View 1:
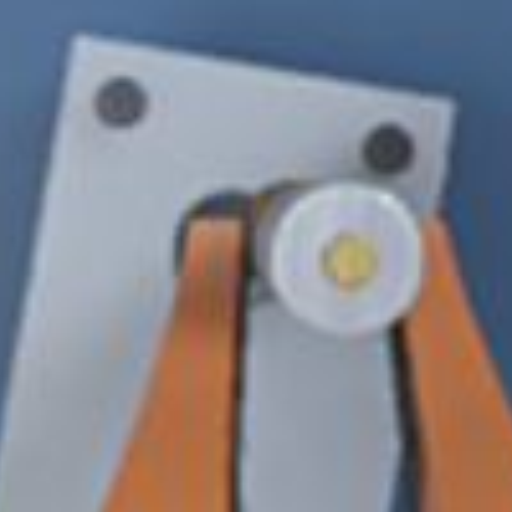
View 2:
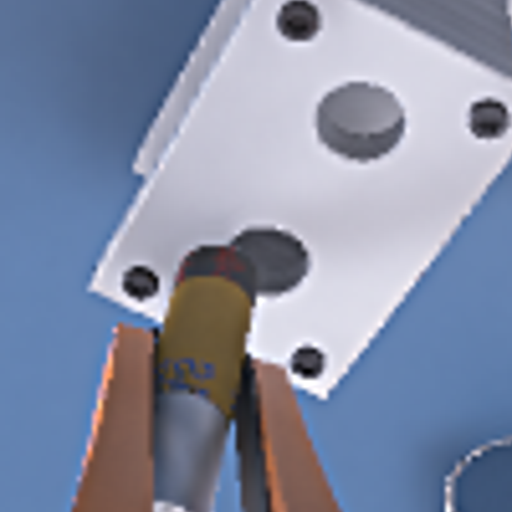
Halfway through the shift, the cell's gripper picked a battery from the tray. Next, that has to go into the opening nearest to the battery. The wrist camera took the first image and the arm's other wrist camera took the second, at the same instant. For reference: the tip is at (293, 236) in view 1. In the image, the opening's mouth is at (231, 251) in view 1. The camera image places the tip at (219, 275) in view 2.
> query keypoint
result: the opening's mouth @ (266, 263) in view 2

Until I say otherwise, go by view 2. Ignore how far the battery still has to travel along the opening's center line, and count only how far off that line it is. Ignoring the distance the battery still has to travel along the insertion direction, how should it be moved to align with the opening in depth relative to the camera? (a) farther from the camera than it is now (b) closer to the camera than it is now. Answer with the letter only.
b
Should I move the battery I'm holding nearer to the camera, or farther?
I should move it nearer.
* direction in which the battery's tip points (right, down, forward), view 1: [-0.06, 0.11, 0.99]
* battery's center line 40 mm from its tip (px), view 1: (341, 257)
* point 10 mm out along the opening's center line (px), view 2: (256, 312)
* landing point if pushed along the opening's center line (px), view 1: (290, 235)
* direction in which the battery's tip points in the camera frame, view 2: [0.19, -0.54, 0.82]
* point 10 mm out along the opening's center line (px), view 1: (237, 256)
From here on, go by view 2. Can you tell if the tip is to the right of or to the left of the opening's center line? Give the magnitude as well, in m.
left, 0.006 m
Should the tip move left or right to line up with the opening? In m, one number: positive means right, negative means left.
0.006
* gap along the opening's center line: 0.004 m
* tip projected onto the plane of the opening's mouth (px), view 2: (223, 258)
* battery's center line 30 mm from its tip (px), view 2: (178, 442)
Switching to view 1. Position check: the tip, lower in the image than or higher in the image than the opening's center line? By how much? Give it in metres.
higher, 0.001 m
